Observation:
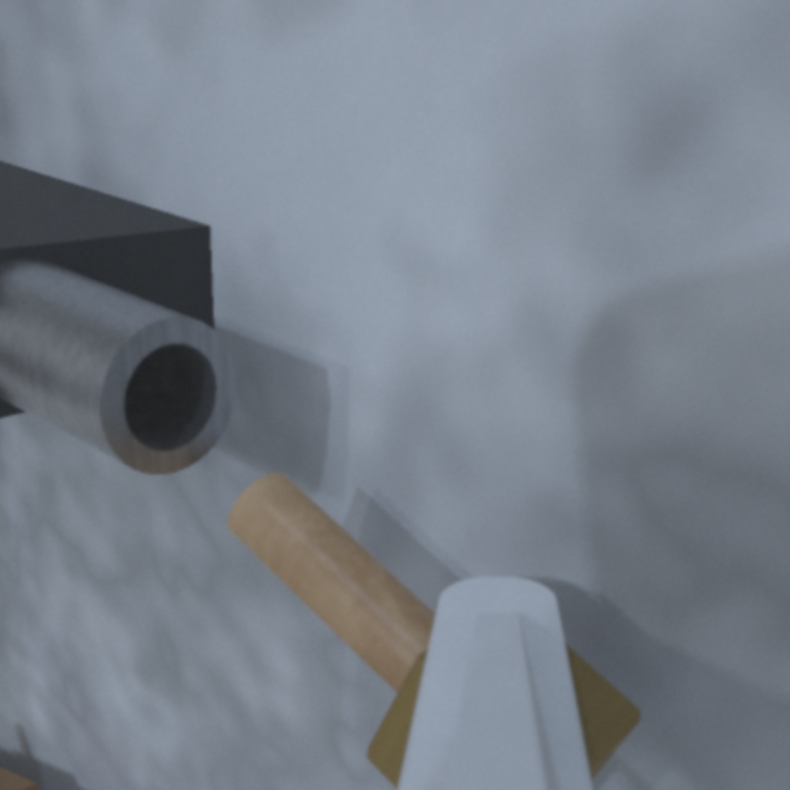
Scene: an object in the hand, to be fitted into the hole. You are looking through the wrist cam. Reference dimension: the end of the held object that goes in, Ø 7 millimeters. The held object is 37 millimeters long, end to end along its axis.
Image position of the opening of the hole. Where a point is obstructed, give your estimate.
(172, 398)
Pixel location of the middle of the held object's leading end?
(259, 503)
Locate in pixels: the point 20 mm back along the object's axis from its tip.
(415, 652)
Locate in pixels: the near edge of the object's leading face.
(238, 497)
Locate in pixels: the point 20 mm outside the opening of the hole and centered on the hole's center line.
(348, 479)
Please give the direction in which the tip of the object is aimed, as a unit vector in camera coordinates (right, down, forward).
[-0.72, -0.64, 0.28]
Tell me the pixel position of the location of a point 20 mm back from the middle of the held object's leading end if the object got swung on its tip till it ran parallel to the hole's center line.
(428, 590)
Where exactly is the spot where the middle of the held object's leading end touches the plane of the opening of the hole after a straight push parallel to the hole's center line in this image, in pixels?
(236, 492)
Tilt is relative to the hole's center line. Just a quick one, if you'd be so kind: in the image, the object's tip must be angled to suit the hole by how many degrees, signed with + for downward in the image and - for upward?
+15°
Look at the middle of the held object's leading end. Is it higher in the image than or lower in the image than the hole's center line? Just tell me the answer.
Lower
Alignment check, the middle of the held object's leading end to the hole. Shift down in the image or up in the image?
Up
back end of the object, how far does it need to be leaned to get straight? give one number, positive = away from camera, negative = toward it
-13°
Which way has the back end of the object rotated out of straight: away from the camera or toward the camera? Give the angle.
Away from the camera, 13°
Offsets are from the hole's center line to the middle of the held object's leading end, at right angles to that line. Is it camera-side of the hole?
No.
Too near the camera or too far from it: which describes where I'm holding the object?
Too far from it.
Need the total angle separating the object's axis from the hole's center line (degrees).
20°
